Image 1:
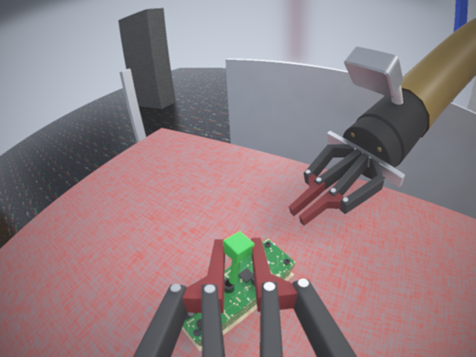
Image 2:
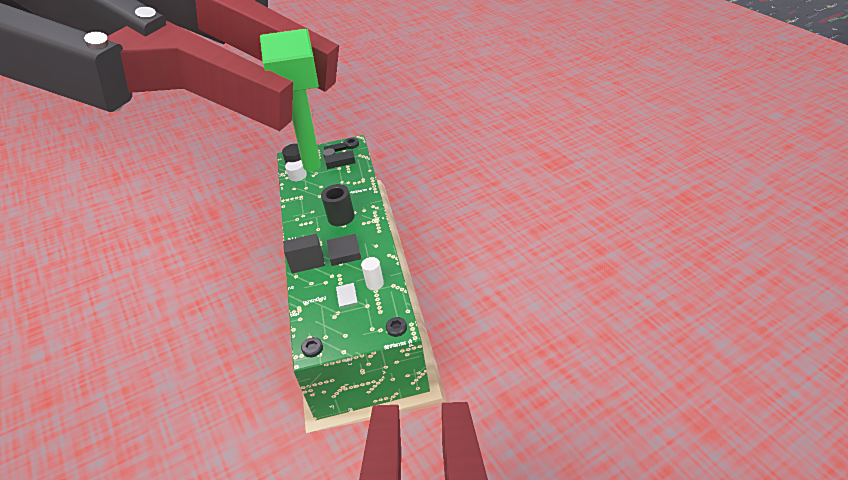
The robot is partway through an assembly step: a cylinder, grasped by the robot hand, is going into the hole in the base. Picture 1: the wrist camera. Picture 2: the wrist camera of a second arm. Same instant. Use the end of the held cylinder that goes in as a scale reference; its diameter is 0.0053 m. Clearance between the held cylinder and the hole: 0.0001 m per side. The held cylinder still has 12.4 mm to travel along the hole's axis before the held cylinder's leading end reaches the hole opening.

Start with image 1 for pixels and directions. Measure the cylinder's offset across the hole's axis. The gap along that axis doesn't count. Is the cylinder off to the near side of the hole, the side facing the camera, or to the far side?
near
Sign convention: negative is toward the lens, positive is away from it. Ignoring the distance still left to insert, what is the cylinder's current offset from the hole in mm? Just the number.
-3.1
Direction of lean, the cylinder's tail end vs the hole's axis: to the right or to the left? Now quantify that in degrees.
5° right
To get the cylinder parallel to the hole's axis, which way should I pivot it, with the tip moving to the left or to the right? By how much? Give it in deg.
5° right
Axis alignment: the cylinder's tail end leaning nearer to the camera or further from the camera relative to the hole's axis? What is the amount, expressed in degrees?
8° further
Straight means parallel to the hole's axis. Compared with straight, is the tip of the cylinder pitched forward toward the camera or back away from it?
The tip is pitched forward toward the camera.
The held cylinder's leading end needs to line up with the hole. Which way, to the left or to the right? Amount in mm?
3.2 mm left
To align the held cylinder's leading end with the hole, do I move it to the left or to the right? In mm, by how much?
3.2 mm left
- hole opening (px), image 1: (228, 283)
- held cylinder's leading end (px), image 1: (233, 280)
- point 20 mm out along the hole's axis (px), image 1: (227, 272)
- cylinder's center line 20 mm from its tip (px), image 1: (235, 264)
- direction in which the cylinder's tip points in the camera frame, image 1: [-0.09, 0.83, 0.54]
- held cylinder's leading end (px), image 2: (311, 165)
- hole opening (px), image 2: (334, 192)
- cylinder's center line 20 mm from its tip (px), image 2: (300, 112)
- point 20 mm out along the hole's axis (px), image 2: (320, 139)
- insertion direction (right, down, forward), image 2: [0.10, 0.72, 0.69]
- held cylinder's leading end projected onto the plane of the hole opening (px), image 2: (320, 197)
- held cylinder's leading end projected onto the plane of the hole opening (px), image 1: (233, 287)
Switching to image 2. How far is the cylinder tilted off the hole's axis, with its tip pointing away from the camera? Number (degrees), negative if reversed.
9
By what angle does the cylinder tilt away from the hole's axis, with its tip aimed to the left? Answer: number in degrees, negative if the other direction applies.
3
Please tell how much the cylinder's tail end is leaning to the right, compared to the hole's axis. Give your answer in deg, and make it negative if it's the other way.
3
